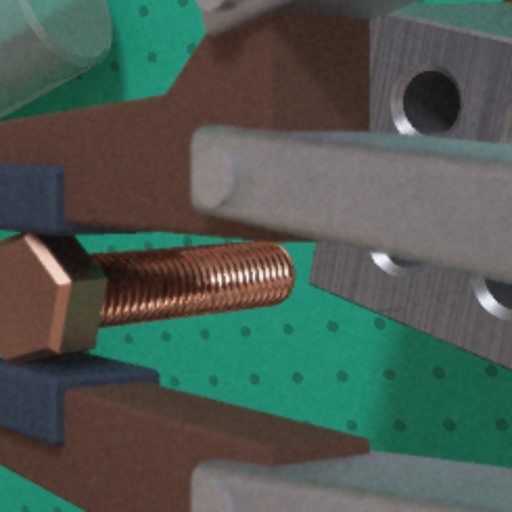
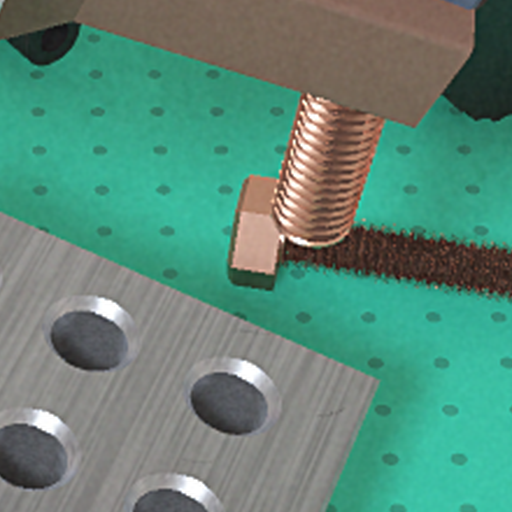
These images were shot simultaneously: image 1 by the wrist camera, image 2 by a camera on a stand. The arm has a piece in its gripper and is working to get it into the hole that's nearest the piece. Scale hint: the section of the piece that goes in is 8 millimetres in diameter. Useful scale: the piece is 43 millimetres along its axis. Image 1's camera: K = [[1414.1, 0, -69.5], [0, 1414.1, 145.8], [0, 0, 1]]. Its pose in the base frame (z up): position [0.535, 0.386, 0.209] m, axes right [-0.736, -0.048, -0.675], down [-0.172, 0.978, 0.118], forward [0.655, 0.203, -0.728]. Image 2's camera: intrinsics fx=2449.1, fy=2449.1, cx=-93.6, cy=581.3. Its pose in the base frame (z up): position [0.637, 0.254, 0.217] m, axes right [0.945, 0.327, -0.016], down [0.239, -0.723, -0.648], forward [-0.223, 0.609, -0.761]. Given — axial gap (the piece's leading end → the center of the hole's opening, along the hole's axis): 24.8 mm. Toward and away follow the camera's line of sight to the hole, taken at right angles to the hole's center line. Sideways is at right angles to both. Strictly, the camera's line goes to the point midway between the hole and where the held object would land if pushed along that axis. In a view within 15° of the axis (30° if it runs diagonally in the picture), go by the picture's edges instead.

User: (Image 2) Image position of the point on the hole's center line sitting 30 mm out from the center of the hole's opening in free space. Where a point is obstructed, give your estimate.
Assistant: [323, 191]
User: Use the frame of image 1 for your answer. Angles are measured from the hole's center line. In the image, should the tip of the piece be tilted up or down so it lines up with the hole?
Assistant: up
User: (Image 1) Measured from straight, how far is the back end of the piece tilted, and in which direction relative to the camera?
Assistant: 7.0°, toward the camera
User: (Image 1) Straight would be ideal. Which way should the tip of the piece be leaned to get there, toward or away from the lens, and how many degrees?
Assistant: Toward the lens, 7.0°
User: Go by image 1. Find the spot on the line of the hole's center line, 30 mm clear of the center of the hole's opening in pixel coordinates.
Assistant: [240, 263]
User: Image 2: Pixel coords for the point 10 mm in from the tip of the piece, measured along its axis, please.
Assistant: [332, 145]
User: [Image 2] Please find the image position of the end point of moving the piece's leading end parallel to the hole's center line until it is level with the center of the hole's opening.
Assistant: [236, 384]
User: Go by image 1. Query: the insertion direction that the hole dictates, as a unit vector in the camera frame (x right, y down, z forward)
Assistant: [0.81, -0.07, 0.58]
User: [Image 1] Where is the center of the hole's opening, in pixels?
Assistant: [400, 237]
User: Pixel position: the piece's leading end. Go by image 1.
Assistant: [268, 273]
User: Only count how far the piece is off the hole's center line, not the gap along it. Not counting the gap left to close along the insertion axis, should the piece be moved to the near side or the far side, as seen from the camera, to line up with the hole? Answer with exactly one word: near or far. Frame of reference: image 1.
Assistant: near
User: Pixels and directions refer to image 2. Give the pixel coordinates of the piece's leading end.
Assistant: [310, 217]
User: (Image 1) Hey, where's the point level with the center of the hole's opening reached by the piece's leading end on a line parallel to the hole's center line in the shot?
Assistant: [398, 250]
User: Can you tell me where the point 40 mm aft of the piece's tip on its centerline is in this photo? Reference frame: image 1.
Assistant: [34, 297]
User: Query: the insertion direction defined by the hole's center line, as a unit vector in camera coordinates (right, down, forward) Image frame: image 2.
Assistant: [-0.18, 0.57, 0.80]
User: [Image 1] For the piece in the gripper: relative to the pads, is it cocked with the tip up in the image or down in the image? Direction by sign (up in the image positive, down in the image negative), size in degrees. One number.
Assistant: 0.0
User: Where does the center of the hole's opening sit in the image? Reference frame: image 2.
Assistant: [232, 396]
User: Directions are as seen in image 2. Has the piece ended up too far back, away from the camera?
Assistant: Yes
